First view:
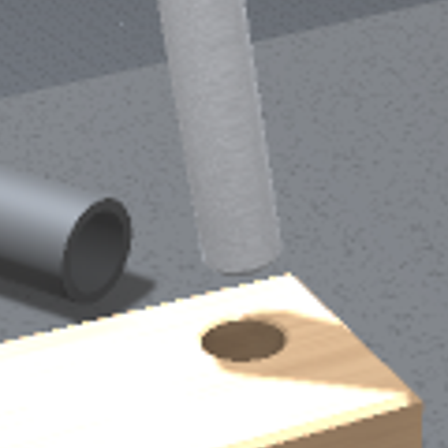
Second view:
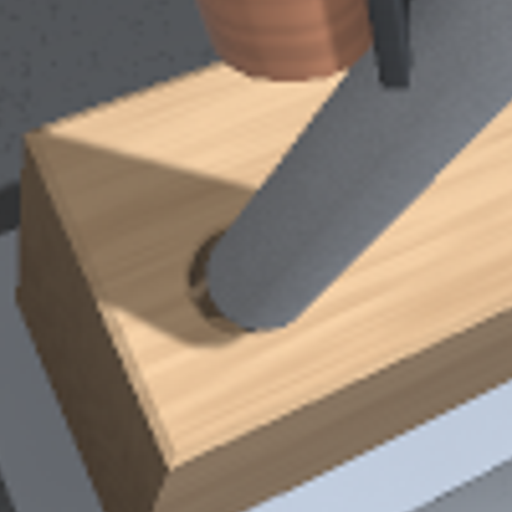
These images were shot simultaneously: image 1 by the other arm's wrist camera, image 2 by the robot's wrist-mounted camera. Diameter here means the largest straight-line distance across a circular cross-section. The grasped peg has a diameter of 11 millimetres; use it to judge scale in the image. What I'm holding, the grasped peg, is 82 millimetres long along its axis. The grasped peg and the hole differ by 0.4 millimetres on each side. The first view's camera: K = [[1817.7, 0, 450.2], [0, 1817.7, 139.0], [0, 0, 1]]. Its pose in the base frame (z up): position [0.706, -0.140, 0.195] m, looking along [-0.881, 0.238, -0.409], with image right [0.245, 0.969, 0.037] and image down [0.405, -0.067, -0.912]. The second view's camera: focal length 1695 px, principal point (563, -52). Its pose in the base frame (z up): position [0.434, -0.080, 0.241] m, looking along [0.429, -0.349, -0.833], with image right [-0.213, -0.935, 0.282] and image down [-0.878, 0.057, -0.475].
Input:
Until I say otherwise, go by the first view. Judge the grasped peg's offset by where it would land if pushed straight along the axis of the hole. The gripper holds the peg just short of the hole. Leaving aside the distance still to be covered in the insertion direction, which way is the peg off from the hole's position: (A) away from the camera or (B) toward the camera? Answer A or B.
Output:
A

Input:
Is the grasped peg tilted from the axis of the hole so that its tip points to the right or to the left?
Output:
right
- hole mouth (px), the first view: (243, 337)
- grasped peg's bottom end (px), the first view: (243, 263)
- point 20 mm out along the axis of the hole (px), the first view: (242, 208)
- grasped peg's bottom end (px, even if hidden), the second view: (257, 281)
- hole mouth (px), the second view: (246, 276)
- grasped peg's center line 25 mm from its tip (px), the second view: (331, 195)
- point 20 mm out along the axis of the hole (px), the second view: (273, 210)
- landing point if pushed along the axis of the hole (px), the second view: (244, 310)
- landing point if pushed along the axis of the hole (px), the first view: (244, 324)

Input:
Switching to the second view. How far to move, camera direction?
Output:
3.5 mm away from the camera.

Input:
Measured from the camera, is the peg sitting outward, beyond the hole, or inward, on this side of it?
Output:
Inward

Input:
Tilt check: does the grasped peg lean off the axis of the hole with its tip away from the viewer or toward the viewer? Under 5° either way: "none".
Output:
none
